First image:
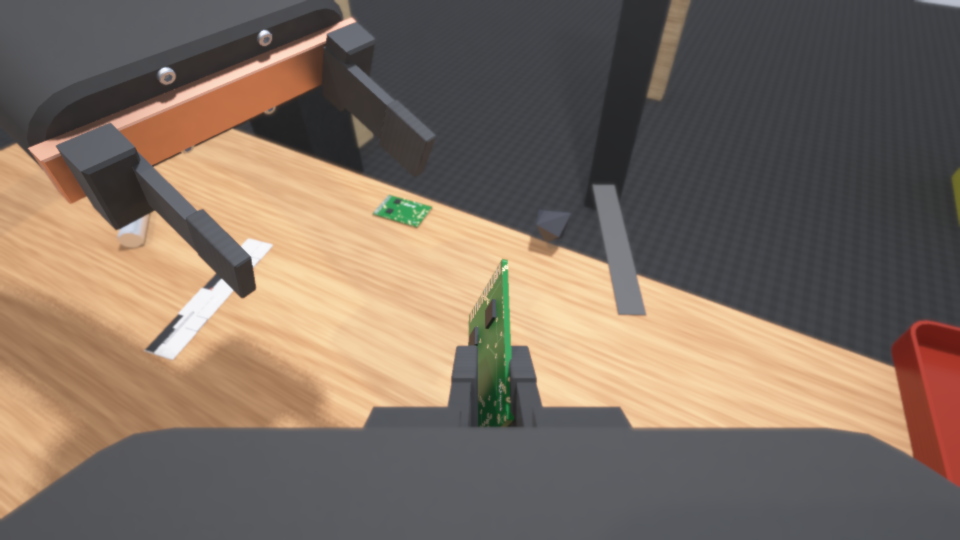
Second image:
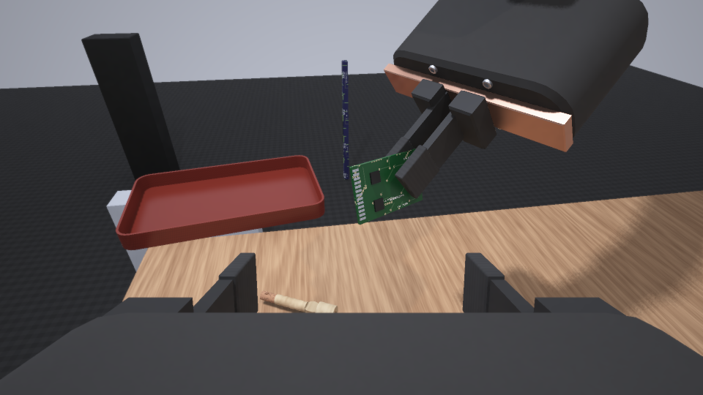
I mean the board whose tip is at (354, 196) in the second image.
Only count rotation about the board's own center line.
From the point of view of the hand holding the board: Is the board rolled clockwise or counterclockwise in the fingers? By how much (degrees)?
Clockwise, 19 degrees

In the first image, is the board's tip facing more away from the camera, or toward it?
Away
